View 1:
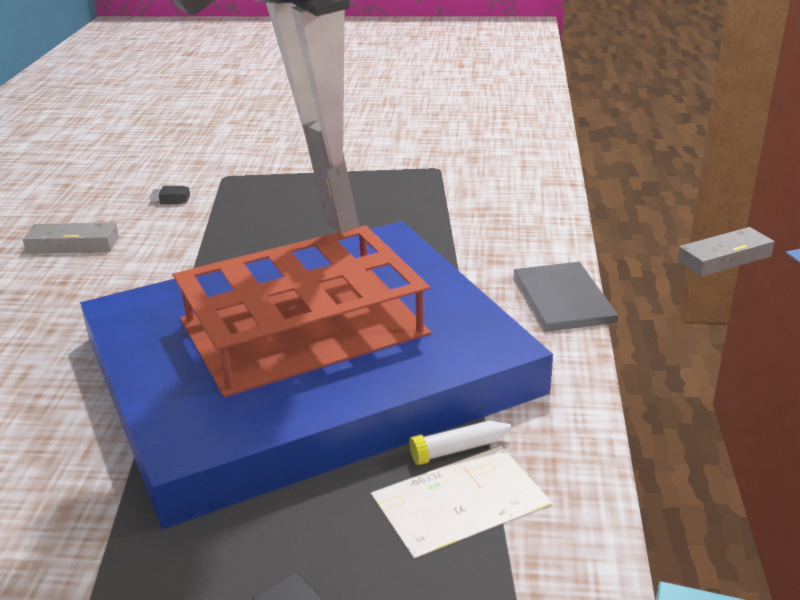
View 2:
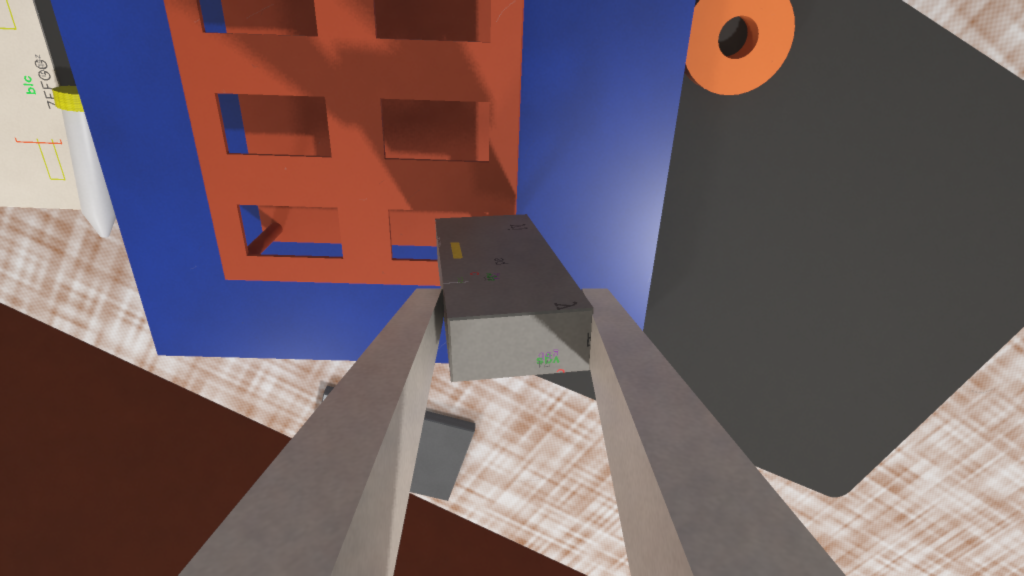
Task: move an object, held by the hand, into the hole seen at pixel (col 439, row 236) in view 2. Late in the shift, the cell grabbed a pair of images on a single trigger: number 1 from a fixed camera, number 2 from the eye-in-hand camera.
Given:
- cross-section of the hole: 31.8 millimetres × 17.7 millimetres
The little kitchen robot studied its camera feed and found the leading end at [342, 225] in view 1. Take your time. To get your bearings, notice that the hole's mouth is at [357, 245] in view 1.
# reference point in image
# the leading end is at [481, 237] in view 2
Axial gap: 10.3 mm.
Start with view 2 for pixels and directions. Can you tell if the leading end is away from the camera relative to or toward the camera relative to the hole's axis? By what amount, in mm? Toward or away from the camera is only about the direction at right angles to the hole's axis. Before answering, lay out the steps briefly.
View 2: leading end at [481, 237], hole at [439, 236]
View 1: leading end at [342, 225], hole at [357, 245]
Let g be the gap along the axis, d the offset away from view 2's camera, and s the offset to the right in view 2
s ≈ 13.2 mm
In view 2 it looks -3.7 mm out along the axis: 0.39 g + 0.92 d - 0.08 s = -3.7
In view 1 it looks 14.6 mm out along the axis: 0.88 g + 0.09 d + 0.47 s = 14.6
Solving: g = 10.3 mm, d = -7.2 mm
Answer: Toward, 7.2 mm
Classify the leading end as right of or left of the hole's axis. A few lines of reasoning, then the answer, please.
Leading end at [481, 237], hole at [439, 236]
Gap along the axis ≈ 10.3 mm
Pushed straight in, it lands at [483, 225]
Its miss has a component of 41.0 px right
Scale that way ≈ 3.11 px/mm
Offset = 41.0 / 3.11 = 13.2 mm
Answer: Right
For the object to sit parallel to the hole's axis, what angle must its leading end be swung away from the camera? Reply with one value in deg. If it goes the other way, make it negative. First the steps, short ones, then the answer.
Leading end at [481, 237]
50 mm back along its center line: [505, 301]
If it were straight, that would be at [471, 320]
The difference has a component of 23.8 px toward the camera
At about 3.86 px/mm, that's 23.8 / 3.86 = 6.2 mm
Its tail end leans asin(6.2 / 50) = 7° that way, so its leading end points away from the camera
Answer: -7
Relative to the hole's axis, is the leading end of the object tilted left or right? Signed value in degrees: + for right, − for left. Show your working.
Leading end at [481, 237]
50 mm back along its center line: [505, 301]
If it were straight, that would be at [471, 320]
The difference has a component of 29.1 px right
At about 4.41 px/mm, that's 29.1 / 4.41 = 6.6 mm
Its tail end leans asin(6.6 / 50) = 8° that way, so its leading end points left
Answer: -8
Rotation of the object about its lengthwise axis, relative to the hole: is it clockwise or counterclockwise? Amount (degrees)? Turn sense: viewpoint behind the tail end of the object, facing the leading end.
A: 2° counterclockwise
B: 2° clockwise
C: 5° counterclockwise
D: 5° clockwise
A
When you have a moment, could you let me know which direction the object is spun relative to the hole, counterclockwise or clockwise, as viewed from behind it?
Counterclockwise
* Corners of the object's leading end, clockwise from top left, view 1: [326, 223], [342, 217], [358, 226], [341, 233]
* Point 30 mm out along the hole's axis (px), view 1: [354, 205]
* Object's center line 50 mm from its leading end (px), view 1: [326, 156]
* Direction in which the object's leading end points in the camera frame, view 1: [0.18, 0.88, 0.43]
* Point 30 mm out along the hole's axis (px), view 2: [426, 277]
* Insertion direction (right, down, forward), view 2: [0.00, -0.46, 0.89]
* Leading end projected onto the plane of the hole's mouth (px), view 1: [342, 238]
